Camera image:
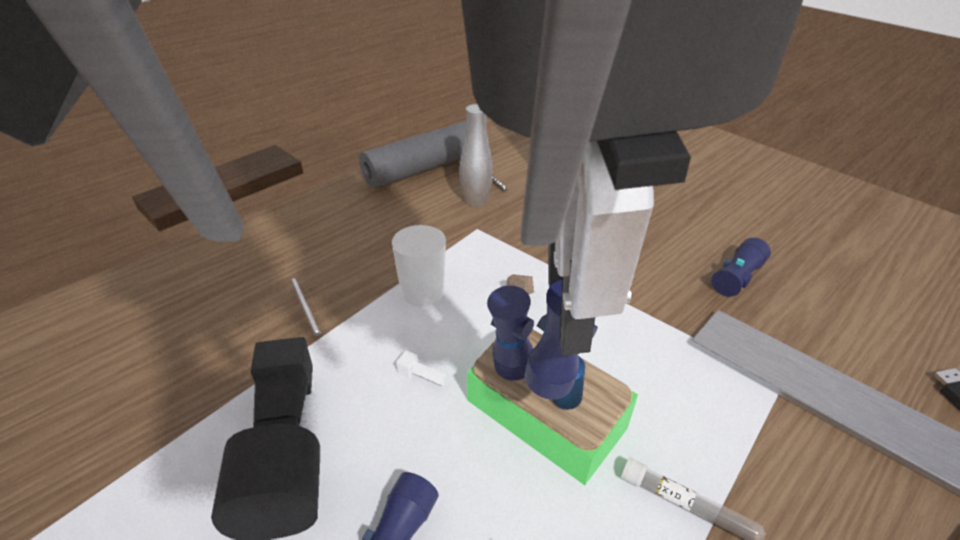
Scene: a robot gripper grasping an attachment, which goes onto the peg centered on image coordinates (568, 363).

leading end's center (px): (548, 378)
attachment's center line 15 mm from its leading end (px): (555, 357)
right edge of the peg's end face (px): (581, 364)
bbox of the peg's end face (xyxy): [555, 353, 581, 374]
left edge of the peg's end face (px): (555, 362)
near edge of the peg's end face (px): (568, 374)
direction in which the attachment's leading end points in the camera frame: [-0.08, 0.69, 0.72]
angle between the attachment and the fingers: 10 deg
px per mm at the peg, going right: 2.2
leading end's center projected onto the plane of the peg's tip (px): (548, 390)
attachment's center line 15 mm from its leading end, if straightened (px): (548, 358)
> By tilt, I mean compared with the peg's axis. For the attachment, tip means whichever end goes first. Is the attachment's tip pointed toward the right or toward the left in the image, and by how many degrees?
Toward the left, 10°
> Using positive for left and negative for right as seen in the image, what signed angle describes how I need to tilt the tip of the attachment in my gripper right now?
-10°
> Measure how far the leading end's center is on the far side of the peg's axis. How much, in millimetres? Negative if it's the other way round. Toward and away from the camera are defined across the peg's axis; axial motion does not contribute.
-14.4
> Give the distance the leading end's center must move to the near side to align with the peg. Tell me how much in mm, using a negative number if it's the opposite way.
-14.4
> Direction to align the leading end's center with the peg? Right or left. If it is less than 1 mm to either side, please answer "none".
right
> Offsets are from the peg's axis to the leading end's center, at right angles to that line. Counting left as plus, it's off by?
8.3 mm
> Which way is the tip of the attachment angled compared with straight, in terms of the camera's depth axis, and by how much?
Toward the camera, 3°
